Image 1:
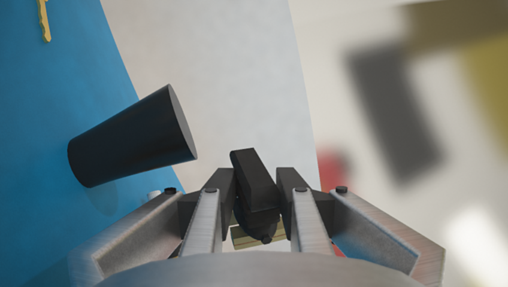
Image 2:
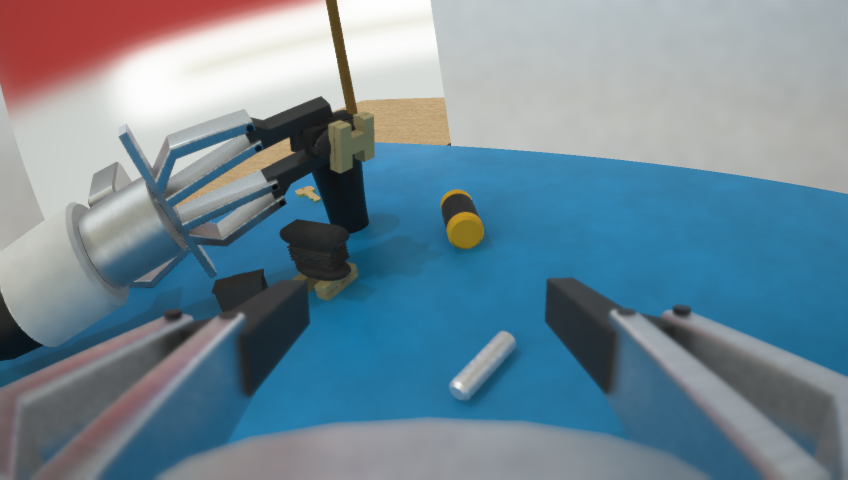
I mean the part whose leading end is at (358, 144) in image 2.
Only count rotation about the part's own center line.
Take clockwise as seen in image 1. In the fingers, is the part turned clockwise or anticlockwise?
anticlockwise
